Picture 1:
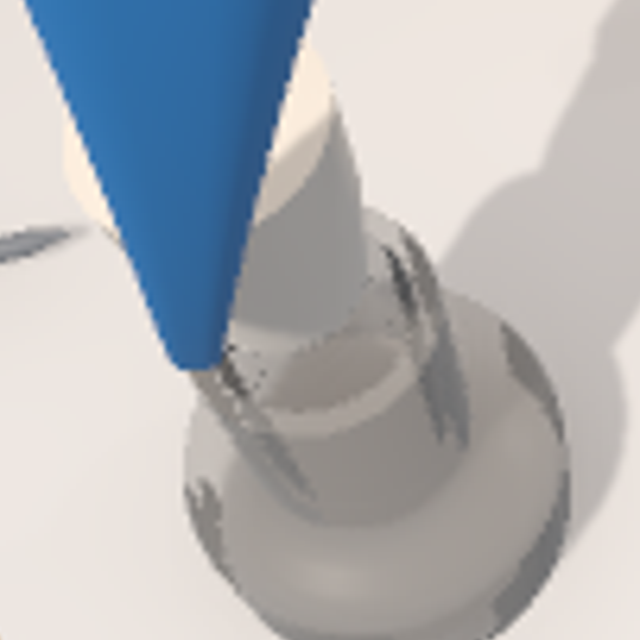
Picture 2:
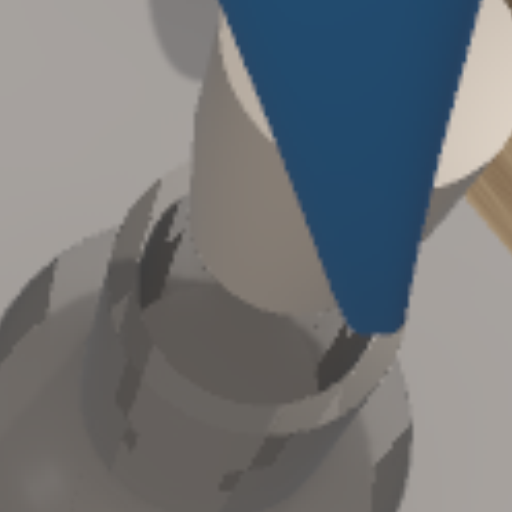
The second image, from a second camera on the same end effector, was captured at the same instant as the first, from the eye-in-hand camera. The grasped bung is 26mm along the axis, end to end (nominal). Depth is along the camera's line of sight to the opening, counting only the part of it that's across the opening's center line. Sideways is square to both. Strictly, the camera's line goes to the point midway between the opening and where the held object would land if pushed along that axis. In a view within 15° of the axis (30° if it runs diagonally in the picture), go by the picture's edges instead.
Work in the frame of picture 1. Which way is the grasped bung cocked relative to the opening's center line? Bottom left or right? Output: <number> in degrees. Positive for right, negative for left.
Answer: 2.4
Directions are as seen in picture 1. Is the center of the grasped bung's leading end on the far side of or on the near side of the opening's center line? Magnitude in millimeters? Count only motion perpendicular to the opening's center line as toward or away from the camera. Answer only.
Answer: Near side, 1 mm
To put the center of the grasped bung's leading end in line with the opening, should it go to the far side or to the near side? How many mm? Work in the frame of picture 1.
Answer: Far side, 1 mm
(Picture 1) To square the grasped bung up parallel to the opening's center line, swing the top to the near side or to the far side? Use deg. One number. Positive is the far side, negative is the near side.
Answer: 1.3
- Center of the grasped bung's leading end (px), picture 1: x=280, y=271
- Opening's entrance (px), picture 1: x=307, y=314
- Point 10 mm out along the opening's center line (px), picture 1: x=285, y=264
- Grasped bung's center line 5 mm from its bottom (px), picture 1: x=265, y=246
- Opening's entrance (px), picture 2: x=260, y=286
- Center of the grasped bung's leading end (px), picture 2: x=289, y=220
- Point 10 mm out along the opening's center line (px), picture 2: x=283, y=239
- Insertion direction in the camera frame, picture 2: [-0.25, 0.45, 0.86]
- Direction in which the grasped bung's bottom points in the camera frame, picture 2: [-0.28, 0.47, 0.84]
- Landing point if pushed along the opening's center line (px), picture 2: x=264, y=273
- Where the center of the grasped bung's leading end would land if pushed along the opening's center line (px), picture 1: x=305, y=325
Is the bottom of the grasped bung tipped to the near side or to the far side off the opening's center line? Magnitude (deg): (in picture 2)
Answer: Near side, 2.6°
